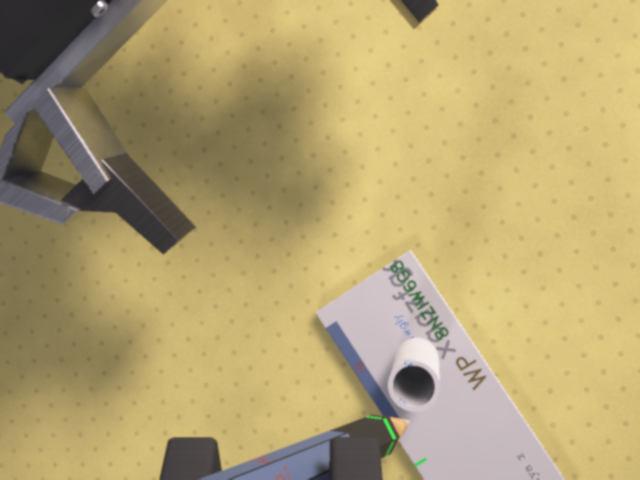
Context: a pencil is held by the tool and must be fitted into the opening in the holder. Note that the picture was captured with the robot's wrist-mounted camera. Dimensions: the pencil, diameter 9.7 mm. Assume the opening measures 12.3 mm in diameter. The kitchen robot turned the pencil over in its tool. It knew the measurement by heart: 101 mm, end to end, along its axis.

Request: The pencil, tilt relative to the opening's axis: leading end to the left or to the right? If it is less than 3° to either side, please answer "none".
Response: Right
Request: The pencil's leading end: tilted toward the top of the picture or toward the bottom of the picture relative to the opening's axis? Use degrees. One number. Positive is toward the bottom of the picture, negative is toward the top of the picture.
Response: 2
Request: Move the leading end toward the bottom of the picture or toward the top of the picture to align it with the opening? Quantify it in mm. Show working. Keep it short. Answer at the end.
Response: Leading end at (408, 422), opening at (413, 386)
Gap along the axis ≈ 29.4 mm
Pushed straight in, it lands at (412, 393)
Its miss has a component of 7.3 px toward the bottom of the picture
Scale that way ≈ 3.4 px/mm
Offset = 7.3 / 3.4 = 2.1 mm
=> Up, 2.1 mm
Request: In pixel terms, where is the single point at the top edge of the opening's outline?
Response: (413, 365)
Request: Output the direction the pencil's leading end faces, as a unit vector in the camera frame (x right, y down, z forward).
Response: [0.59, 0.03, 0.81]
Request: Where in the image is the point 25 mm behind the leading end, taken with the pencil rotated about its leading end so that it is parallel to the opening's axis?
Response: (404, 456)
